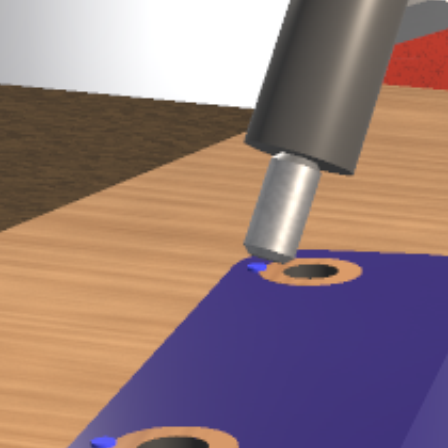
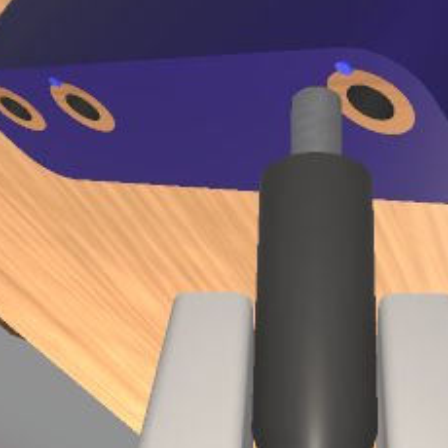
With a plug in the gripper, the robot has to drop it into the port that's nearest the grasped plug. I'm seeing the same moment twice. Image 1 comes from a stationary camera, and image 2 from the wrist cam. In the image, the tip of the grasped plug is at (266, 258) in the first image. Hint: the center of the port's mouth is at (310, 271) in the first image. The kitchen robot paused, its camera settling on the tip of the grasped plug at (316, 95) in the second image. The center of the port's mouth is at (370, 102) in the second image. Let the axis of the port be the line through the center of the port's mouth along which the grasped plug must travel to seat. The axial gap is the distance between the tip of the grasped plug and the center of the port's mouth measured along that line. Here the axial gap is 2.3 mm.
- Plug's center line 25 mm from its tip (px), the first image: (338, 33)
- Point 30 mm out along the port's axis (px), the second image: (245, 330)
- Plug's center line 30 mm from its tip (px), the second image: (315, 351)
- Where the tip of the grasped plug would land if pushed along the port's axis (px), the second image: (326, 79)
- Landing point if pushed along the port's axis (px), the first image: (266, 280)
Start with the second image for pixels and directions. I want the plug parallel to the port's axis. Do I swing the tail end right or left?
Left
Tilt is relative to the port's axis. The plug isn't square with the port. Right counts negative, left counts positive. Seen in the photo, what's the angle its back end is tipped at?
-24°
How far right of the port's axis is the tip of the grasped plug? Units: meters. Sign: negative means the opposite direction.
-0.006
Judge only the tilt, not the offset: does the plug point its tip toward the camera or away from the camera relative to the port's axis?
Away
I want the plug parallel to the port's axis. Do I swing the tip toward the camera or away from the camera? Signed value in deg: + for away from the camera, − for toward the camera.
-8
